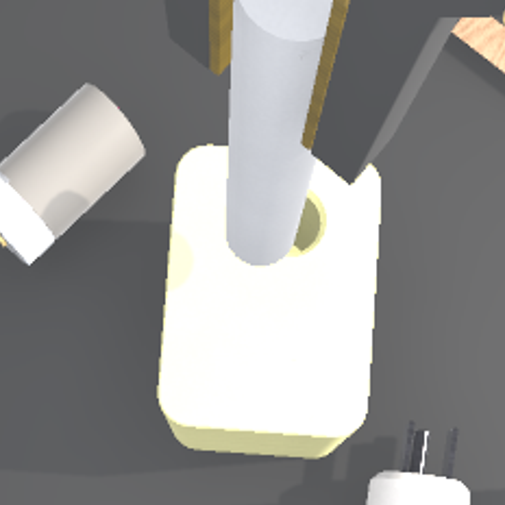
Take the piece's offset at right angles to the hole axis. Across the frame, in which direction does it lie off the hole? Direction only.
left
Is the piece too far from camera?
No
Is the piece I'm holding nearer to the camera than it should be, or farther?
It's nearer than it should be.
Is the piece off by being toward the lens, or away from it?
Toward the lens, 11.1 mm.
